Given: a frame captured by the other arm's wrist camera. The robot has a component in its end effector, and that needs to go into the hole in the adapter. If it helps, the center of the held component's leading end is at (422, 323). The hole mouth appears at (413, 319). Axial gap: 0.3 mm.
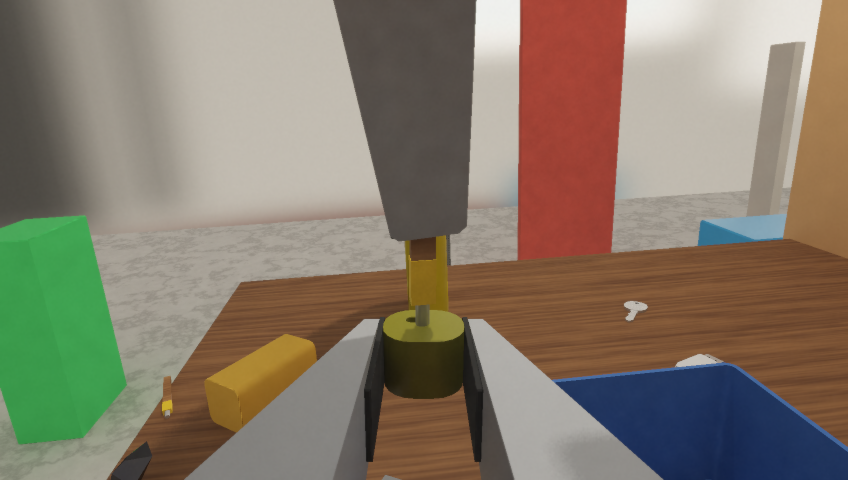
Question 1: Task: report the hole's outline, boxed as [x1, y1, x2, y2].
[406, 316, 421, 322]

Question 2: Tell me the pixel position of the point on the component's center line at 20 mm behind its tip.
(422, 254)

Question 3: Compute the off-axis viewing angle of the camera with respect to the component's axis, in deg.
57°

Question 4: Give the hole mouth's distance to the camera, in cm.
13.5 cm

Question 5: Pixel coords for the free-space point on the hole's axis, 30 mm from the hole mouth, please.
(412, 210)

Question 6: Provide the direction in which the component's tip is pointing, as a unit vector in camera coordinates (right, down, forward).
[0.00, 0.92, 0.38]

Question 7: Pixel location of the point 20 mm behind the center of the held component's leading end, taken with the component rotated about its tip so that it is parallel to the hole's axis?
(422, 251)

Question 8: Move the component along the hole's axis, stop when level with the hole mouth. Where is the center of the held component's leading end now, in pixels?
(422, 324)

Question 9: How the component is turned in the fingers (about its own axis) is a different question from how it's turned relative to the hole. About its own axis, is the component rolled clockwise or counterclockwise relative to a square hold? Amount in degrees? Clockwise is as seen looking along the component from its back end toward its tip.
Can't tell exactly from this view: probably between 18° clockwise and 16° counterclockwise. A closer look or another angle would help.

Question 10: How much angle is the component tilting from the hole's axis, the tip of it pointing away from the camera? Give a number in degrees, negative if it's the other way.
6

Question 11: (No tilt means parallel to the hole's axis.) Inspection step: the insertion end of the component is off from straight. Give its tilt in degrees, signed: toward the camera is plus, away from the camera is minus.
-6°

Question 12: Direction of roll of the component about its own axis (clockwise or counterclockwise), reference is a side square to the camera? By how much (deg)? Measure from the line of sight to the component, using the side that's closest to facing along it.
Unclear from this view: probably between 1° counterclockwise and 36° counterclockwise. A closer look or another angle would help.

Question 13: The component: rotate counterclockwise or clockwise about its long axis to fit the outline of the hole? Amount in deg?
Unclear from this view: probably between 28° clockwise and 6° counterclockwise. A closer look or another angle would help.

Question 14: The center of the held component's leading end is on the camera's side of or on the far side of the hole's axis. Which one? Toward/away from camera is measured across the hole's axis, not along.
Camera's side

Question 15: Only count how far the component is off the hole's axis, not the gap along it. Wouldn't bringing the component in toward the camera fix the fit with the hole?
No
